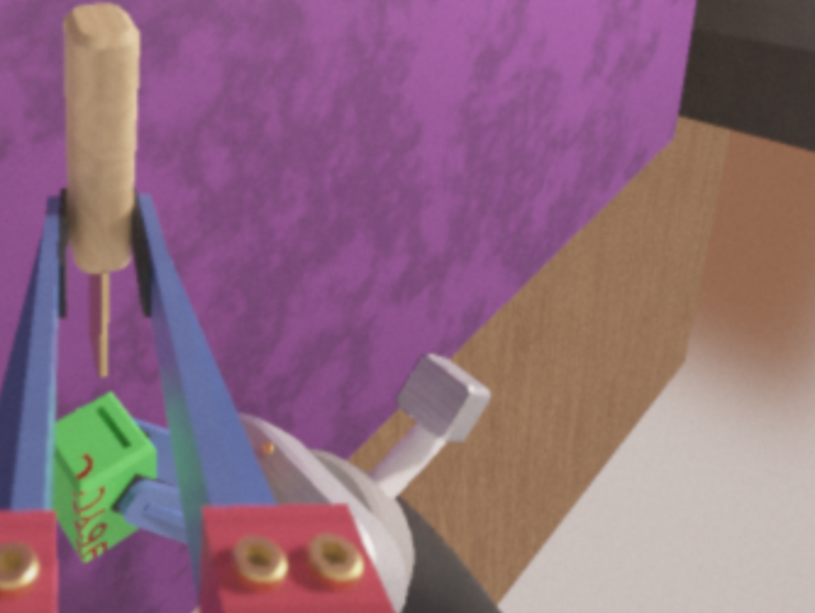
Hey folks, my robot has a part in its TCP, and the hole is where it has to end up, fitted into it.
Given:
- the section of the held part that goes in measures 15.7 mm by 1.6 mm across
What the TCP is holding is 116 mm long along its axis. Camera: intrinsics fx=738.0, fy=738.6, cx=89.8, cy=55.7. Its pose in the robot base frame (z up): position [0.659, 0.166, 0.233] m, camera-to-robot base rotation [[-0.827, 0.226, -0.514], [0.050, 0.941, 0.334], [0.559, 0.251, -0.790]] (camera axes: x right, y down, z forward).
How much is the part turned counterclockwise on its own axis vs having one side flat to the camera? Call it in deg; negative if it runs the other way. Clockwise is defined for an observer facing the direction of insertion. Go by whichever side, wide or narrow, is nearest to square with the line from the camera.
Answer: 14
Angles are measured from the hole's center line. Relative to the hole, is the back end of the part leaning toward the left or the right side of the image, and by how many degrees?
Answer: Toward the right side, 2 degrees
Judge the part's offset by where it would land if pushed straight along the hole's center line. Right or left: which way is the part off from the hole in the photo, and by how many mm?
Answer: Left, 4.0 mm
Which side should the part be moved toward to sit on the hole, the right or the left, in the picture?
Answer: right
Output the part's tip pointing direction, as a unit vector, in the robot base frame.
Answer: [-0.06, 0.98, -0.18]
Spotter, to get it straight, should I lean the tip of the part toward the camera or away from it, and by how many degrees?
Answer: Toward the camera, 5°
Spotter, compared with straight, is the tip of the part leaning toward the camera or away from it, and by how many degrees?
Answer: Away from the camera, 5°
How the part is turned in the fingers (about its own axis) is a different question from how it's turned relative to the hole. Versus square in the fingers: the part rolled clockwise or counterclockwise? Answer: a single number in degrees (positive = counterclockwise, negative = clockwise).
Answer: 12
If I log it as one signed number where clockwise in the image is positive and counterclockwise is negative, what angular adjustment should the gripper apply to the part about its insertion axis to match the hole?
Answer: -19°
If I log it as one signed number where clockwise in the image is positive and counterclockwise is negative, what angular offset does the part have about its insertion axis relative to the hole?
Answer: 19°
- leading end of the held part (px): [97, 371]
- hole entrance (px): [113, 426]
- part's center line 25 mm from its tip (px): [98, 312]
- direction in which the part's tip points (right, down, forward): [0.00, 0.87, 0.50]
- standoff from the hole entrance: 27.3 mm
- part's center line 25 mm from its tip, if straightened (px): [94, 307]
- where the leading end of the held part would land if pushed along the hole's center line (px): [100, 434]
